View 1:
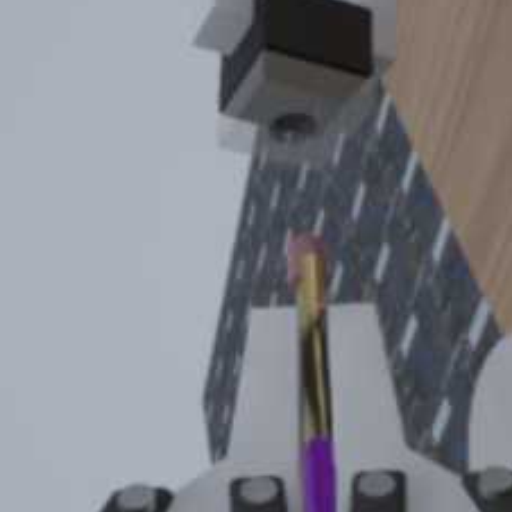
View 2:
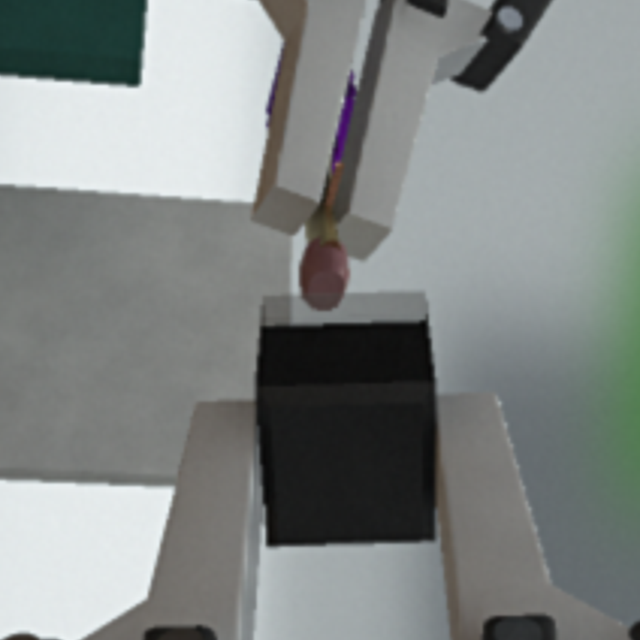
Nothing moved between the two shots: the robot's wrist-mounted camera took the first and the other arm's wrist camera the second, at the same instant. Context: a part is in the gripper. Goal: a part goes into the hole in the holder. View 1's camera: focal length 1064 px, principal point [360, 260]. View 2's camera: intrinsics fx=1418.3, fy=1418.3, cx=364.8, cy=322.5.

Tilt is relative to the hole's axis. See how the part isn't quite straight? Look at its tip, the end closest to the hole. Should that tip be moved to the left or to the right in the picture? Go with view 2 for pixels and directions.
Left
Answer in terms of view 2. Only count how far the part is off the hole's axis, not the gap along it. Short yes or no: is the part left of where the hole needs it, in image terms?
Yes
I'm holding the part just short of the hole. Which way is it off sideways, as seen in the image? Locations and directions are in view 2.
Left.
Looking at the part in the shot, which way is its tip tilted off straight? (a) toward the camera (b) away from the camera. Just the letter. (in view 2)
b
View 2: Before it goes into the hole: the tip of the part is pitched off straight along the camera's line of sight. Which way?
Away from the lens
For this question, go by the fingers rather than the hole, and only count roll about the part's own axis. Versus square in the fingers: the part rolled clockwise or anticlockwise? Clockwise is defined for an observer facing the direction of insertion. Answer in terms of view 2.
clockwise
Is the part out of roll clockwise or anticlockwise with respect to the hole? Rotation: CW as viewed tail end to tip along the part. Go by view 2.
anticlockwise
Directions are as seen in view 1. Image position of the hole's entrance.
[293, 128]
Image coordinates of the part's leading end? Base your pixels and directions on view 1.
[306, 244]
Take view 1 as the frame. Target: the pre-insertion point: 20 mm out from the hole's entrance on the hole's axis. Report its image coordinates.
[291, 225]
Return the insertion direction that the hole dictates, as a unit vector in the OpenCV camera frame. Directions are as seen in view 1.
[-0.01, -0.90, 0.44]
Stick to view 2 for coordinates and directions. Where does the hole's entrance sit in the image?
[346, 370]
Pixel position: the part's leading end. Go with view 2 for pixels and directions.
[325, 291]
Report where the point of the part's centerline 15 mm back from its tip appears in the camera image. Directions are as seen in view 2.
[321, 240]
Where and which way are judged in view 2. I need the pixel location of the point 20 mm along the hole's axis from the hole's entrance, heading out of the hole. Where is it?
[345, 299]
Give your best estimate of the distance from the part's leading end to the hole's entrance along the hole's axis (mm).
23.0
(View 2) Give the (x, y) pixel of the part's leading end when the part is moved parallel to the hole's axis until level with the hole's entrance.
[324, 372]
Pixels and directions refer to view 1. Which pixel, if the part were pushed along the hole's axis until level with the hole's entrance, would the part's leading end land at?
[307, 132]
